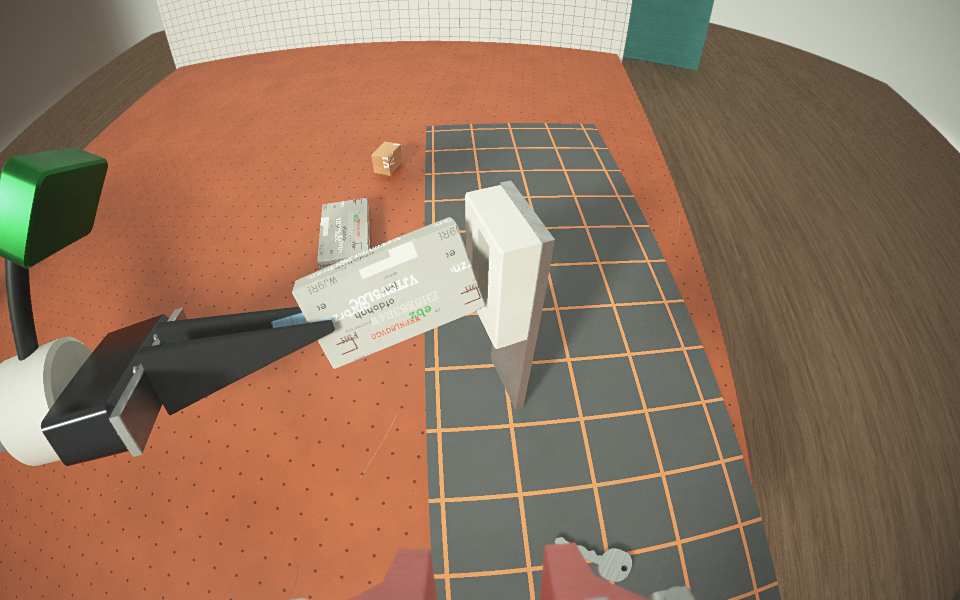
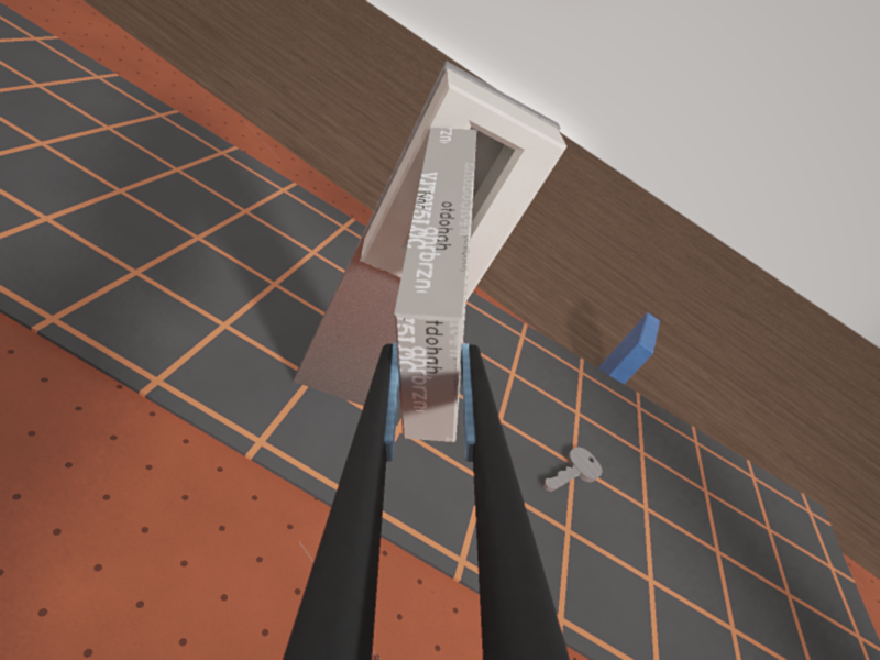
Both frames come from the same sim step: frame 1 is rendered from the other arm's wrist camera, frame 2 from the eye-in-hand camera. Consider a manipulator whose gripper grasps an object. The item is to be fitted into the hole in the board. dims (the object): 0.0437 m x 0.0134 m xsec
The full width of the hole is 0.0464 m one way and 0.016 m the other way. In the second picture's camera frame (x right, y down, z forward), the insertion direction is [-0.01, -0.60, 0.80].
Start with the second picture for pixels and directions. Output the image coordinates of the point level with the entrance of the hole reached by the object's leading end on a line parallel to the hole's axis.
(451, 187)

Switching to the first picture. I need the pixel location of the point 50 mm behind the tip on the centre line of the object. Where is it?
(369, 302)

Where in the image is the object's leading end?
(468, 262)

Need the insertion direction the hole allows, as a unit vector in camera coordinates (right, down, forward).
[0.93, -0.27, 0.24]

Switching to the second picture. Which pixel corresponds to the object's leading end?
(452, 192)

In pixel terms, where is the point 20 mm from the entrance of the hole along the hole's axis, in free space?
(460, 231)

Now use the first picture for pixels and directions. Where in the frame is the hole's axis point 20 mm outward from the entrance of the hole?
(439, 283)

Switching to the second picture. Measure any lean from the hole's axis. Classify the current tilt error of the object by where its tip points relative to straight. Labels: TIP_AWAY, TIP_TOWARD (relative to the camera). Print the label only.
TIP_TOWARD

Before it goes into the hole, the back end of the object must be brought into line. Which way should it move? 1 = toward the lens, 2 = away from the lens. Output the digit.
1

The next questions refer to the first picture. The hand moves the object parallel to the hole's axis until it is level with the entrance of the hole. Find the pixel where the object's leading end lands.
(476, 259)

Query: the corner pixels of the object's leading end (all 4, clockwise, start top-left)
(451, 217), (457, 224), (485, 305), (479, 295)

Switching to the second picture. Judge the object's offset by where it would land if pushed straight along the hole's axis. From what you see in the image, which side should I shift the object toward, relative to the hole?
The right

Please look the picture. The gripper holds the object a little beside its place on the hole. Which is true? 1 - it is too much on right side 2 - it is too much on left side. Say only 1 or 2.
2

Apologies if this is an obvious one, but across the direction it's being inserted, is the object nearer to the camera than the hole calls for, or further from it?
nearer

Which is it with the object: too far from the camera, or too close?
Too close to the camera, 6 mm.

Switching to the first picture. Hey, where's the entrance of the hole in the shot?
(480, 271)

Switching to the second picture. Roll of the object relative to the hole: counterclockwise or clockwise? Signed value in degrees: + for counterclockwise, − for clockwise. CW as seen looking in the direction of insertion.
26

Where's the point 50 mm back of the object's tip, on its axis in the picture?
(439, 298)

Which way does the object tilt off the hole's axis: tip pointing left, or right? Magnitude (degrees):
Right, 6 degrees

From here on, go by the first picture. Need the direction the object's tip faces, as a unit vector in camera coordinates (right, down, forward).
[0.92, -0.38, 0.10]

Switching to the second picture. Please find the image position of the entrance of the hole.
(458, 202)
